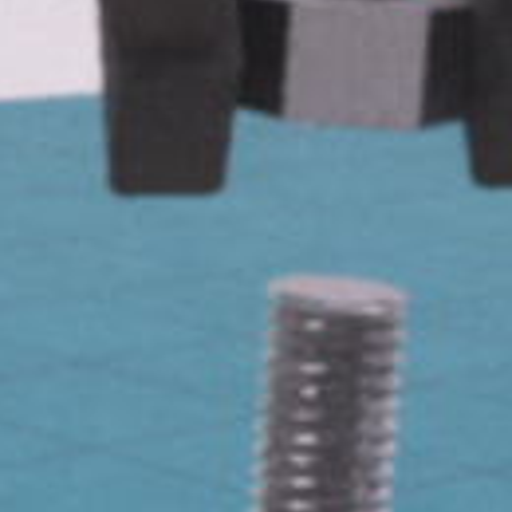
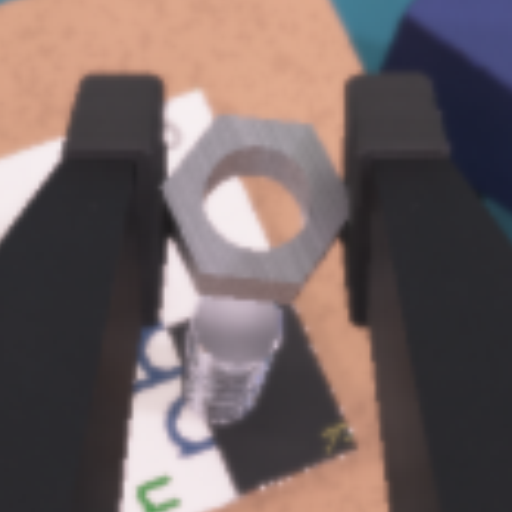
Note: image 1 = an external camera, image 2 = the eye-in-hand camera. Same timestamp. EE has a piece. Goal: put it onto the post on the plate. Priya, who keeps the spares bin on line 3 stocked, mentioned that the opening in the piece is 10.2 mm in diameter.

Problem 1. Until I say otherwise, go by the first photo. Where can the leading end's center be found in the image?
[343, 112]

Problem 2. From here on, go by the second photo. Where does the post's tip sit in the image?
[237, 323]

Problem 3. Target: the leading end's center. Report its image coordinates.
[251, 223]

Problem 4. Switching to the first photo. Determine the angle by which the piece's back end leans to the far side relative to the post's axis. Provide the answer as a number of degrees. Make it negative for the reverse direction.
0.0

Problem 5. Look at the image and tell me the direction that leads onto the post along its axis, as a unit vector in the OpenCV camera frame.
[-0.07, 0.99, 0.15]

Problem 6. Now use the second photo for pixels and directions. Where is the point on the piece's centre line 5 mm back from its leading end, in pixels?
[255, 208]

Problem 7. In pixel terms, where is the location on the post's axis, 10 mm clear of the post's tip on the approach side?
[244, 300]

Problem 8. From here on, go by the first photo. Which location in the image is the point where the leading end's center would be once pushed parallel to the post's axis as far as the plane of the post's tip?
[330, 268]

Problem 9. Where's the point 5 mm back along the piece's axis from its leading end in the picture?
[348, 42]

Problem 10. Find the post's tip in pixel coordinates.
[337, 288]

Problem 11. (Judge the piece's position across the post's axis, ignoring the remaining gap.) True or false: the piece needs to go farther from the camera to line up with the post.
False

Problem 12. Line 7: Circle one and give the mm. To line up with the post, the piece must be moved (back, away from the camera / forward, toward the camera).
Forward, toward the camera, 7.6 mm

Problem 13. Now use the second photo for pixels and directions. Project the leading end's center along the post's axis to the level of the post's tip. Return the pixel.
[243, 255]

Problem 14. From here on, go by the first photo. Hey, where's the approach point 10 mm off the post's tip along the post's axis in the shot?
[348, 146]
